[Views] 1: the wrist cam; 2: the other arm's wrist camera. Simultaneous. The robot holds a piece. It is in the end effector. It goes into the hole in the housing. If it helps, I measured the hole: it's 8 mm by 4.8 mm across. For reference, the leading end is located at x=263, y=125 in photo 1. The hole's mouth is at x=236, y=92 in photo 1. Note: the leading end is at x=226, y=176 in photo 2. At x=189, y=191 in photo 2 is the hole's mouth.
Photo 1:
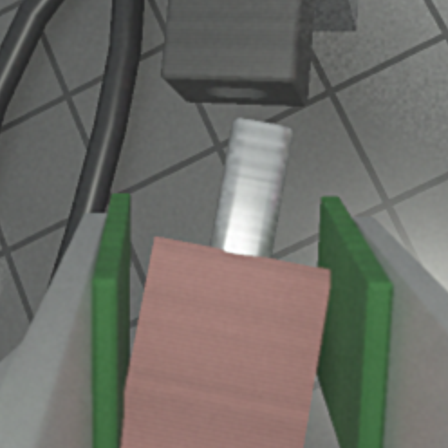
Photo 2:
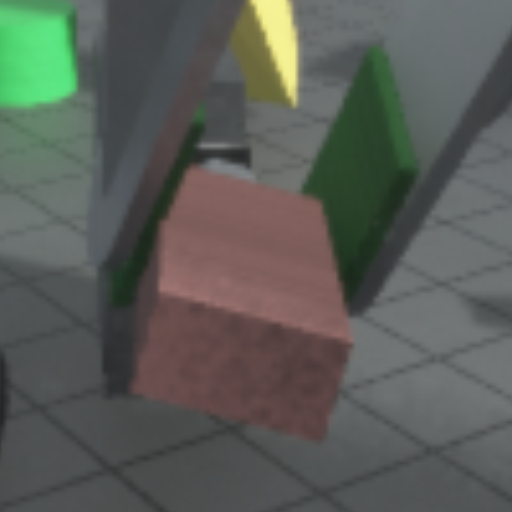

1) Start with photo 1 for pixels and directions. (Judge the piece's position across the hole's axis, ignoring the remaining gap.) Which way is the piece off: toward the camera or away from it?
Toward the camera, 4.6 mm.

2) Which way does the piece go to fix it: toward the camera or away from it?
Away from the camera, 4.6 mm.

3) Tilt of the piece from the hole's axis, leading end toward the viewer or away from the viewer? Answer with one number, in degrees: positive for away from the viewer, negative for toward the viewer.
-1

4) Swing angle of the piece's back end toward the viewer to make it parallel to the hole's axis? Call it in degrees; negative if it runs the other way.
+1

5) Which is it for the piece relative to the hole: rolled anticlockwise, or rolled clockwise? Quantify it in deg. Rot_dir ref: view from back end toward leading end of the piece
clockwise, 15°

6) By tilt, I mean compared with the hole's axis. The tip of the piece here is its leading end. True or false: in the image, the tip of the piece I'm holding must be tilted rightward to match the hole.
False

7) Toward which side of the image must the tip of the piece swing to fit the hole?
Left

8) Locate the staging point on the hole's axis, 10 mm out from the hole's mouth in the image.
x=229, y=172

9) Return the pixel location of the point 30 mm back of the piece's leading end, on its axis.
x=217, y=382

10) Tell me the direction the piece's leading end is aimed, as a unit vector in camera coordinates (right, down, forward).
[0.19, -0.97, 0.16]

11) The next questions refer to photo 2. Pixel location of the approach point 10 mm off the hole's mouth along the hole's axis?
x=197, y=219

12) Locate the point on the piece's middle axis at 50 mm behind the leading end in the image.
x=240, y=349

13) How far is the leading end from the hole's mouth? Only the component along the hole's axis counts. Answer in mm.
4.7 mm

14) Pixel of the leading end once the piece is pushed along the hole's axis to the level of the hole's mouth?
x=222, y=164

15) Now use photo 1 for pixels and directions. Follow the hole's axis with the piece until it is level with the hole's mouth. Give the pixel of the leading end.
x=266, y=86
